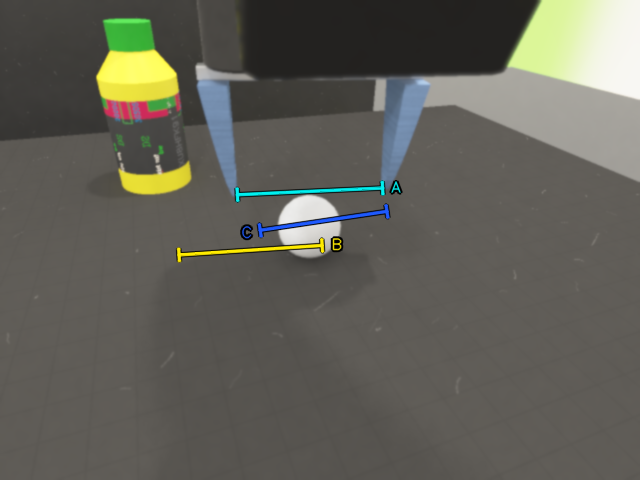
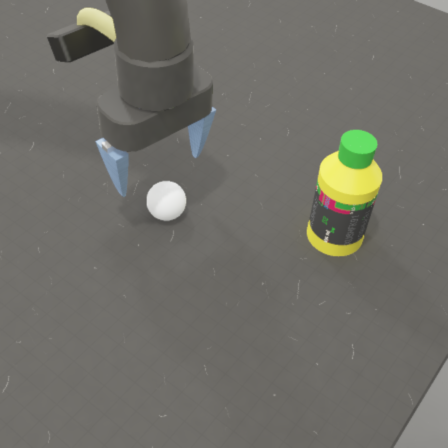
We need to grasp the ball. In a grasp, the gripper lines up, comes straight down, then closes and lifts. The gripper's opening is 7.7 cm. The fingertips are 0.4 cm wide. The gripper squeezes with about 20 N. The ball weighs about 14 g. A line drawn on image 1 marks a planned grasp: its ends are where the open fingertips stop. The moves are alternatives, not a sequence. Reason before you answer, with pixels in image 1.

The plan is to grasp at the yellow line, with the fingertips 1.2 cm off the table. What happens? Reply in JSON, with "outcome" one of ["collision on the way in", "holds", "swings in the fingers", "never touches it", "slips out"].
Open fingertips: (179, 254) and (322, 245)
Way in: a finger hits the ball at (322, 215).
Answer: {"outcome": "collision on the way in"}

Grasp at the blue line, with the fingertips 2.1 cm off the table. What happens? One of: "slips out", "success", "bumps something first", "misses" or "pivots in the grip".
Open fingertips: (260, 230) and (386, 211)
Way in: clear.
The fingers overlap it by 1.4 cm from their tips.
Width at the pads: 3.4 cm
Once gripped, the pads press on it about 15° from head-on.
Weight: about 14 g
Center of mass: (309, 226), 0.2 cm horizontally from the middle of where it's gripped
The pads can hold that.
Answer: success
